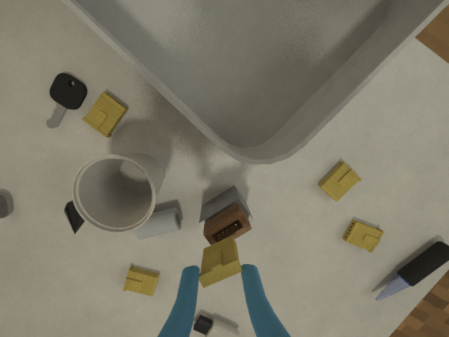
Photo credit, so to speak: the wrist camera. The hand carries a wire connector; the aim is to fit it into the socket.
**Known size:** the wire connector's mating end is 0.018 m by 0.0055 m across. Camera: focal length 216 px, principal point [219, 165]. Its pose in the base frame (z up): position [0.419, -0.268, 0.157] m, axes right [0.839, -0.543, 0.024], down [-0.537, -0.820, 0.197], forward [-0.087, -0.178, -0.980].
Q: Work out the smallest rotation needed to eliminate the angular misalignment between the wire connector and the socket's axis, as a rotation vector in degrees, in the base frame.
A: [3, 0, 0]

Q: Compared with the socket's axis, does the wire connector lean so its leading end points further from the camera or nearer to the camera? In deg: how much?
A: further, 2°

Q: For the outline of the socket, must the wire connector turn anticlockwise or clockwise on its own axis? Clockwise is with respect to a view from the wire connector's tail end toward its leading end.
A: anticlockwise

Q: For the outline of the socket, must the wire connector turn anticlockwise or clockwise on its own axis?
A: anticlockwise

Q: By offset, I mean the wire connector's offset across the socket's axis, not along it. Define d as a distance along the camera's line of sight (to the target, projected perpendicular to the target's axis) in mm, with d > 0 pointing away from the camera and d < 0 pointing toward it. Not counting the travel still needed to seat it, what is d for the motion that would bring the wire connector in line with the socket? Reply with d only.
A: -5.3

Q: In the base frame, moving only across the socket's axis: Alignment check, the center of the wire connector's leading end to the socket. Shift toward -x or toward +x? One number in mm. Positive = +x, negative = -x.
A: 6.8

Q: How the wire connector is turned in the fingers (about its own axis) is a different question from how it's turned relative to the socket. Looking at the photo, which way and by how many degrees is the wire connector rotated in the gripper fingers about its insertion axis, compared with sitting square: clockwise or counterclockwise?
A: counterclockwise, 25°

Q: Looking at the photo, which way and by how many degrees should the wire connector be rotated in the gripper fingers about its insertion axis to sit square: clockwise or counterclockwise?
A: clockwise, 25°

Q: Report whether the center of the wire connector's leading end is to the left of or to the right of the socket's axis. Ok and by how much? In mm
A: left, 4.9 mm

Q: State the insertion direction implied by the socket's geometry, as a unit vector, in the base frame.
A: [0.00, 0.00, -1.00]

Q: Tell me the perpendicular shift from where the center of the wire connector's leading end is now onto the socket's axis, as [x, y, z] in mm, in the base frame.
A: [6.8, 2.3, 0.0]
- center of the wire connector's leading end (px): [220, 246]
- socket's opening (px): [227, 231]
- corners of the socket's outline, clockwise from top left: [211, 235], [238, 219], [243, 227], [216, 243]
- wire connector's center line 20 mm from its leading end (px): [220, 268]
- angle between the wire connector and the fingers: 3°
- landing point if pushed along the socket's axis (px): [219, 240]
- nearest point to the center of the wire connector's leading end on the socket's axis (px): [228, 236]
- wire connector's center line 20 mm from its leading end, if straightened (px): [221, 270]
